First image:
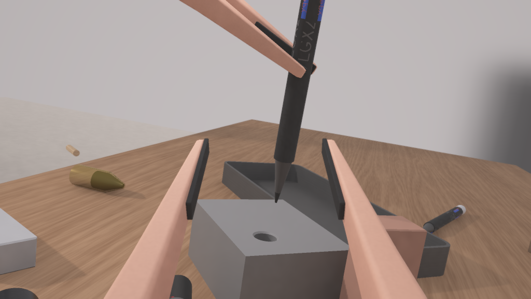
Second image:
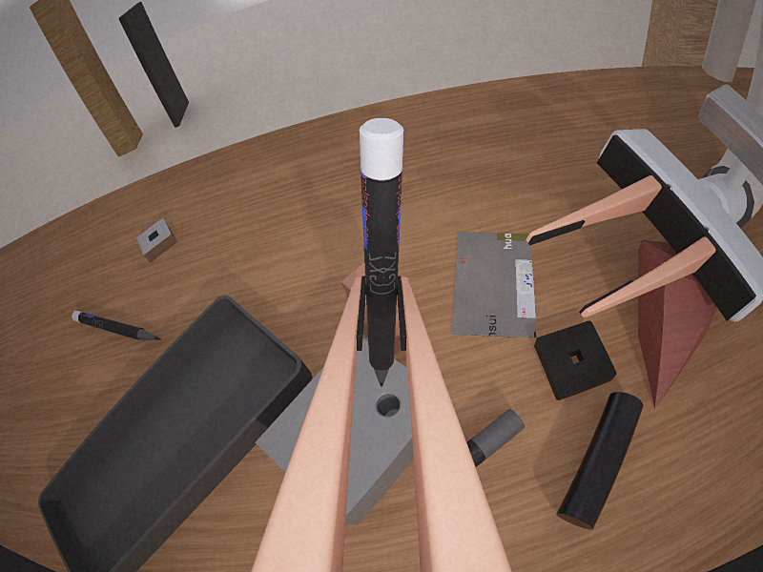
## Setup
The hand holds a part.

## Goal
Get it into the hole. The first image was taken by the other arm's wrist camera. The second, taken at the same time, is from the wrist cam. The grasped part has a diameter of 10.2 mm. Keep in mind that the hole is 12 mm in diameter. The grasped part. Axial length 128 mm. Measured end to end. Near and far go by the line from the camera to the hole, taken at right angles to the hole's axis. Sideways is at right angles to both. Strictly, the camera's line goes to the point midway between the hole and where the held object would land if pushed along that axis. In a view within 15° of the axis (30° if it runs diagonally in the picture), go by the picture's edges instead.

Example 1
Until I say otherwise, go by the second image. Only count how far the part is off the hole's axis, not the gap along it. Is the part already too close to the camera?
No
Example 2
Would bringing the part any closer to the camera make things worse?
No
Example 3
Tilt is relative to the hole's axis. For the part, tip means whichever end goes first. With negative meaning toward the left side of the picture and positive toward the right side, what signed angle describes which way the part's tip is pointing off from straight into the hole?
-11°
